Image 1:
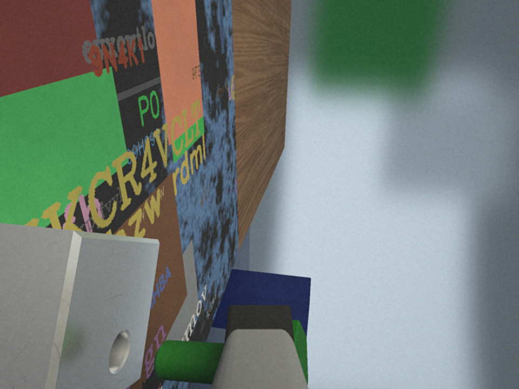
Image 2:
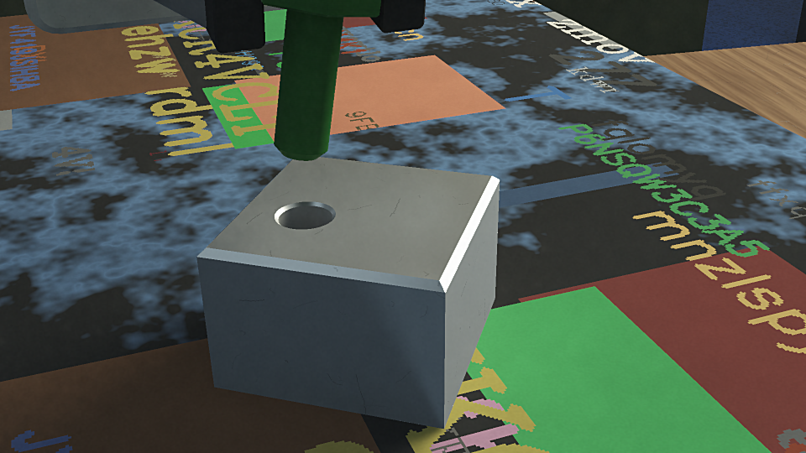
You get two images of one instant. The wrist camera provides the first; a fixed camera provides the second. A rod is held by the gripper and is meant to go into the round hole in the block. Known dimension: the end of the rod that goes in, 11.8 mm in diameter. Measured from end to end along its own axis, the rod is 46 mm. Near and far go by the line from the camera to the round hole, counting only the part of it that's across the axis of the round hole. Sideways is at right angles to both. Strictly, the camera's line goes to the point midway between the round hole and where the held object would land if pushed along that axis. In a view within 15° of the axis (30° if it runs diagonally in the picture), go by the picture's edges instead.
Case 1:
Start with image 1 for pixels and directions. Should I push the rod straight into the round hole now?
No. Swing the rod's rear end 4 degrees toward the bottom of the picture and 11 degrees further from the camera, pivoting on its tip. Shift the rod 0.6 mm toward the top of the picture. Then push it straight in.
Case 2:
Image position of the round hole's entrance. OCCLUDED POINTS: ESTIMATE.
[120, 350]
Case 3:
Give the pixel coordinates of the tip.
[160, 359]
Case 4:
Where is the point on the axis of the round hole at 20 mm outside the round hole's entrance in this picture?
[177, 359]
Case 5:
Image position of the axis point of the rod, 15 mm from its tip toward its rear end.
[202, 362]
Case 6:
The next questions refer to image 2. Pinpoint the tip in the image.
[300, 155]
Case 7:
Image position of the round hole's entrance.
[305, 215]
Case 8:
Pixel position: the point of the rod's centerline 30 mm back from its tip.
[314, 17]
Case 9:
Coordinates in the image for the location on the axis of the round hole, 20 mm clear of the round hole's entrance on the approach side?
[299, 132]
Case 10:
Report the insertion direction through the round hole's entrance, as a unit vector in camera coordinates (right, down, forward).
[0.01, 0.88, 0.47]
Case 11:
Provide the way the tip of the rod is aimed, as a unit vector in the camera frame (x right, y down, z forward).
[-0.14, 0.92, 0.36]
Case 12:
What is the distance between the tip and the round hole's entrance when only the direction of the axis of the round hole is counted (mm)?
14.5 mm
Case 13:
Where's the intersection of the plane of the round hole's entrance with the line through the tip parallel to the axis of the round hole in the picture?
[304, 213]
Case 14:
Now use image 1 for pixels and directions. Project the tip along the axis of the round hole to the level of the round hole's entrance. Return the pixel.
[119, 352]
